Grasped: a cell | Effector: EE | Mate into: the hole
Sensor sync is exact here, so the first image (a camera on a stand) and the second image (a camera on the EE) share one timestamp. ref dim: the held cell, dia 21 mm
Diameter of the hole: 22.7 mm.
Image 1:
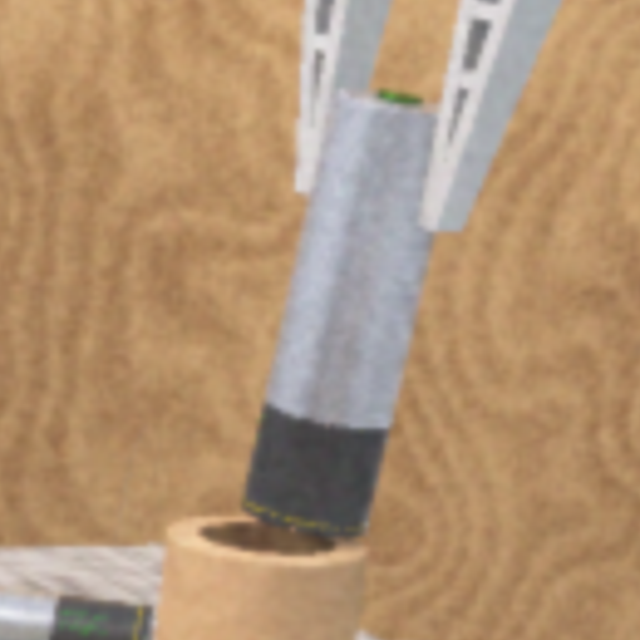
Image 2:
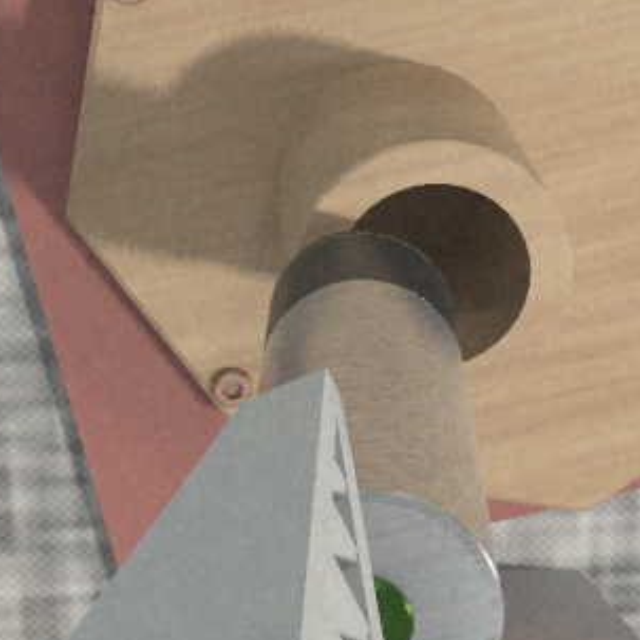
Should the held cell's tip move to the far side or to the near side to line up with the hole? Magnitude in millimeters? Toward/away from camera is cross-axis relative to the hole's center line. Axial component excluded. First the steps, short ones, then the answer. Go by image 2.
Image 2: tip at (361, 317), hole at (433, 277)
Image 1: tip at (302, 520), hole at (267, 538)
Let g be the gap along the axis, d the offset away from image 2's camera, and s the offset to the right in image 2
s ≈ -9.1 mm
In image 2 it looks 1.5 mm out along the axis: 0.38 g + 0.92 d + 0.05 s = 1.5
In image 1 it looks 3.7 mm out along the axis: 0.98 g + 0.15 d - 0.16 s = 3.7
Solving: g = 2.1 mm, d = 1.3 mm
=> near side, 1.3 mm
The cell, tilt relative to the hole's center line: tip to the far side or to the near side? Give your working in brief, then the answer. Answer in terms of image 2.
If it were straight, the cell would be seen about 23° from end-on
It's seen about 19° from end-on
Its back end leans 23 - 19 = 4° to the near side, so its tip points to the far side
=> far side
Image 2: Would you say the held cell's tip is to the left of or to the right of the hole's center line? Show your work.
Tip at (361, 317), hole at (433, 277)
Gap along the axis ≈ 2.1 mm
Pushed straight in, it lands at (359, 310)
Its miss has a component of 79.6 px left
Scale that way ≈ 8.73 px/mm
Offset = 79.6 / 8.73 = 9.1 mm
=> left
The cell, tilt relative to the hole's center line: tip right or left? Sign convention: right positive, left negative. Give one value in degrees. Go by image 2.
4
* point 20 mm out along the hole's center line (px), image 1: (281, 419)
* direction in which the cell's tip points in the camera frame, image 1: [-0.16, 0.94, 0.29]
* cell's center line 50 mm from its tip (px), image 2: (364, 505)
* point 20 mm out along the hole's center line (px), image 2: (457, 346)
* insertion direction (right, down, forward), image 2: [-0.10, -0.33, 0.94]
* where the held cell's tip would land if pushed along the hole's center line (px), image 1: (301, 532)
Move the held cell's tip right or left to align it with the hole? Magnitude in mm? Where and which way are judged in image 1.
left, 5.3 mm
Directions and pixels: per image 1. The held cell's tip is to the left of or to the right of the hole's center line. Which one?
right
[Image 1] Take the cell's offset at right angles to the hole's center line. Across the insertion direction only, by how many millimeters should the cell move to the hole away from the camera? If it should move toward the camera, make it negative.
-7.5 mm
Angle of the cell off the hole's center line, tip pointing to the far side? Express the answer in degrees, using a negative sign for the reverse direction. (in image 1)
0
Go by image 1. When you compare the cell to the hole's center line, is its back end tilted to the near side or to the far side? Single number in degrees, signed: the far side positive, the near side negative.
0
